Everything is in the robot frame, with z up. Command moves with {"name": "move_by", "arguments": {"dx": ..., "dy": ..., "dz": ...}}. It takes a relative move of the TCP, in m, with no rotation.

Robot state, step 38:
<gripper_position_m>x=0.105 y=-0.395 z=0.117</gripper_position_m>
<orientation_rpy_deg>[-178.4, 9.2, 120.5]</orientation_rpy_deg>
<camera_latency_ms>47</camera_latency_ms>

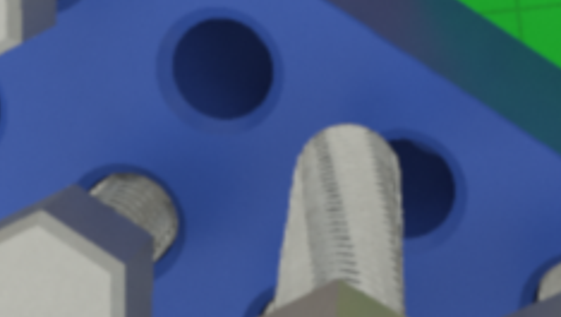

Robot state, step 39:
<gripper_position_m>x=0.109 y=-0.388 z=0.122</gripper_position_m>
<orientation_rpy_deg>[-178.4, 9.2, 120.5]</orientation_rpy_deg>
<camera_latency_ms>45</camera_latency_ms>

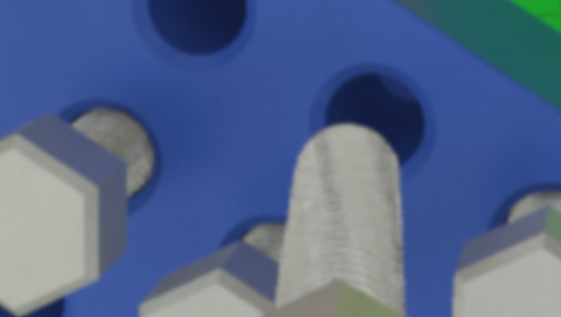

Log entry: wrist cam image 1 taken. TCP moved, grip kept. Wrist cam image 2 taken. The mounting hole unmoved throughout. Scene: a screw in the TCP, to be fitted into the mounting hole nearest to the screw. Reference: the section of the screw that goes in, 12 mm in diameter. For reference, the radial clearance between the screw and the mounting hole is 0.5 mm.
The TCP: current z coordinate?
0.122 m
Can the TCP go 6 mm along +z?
{"name": "move_by", "arguments": {"dx": 0.000, "dy": 0.000, "dz": 0.006}}
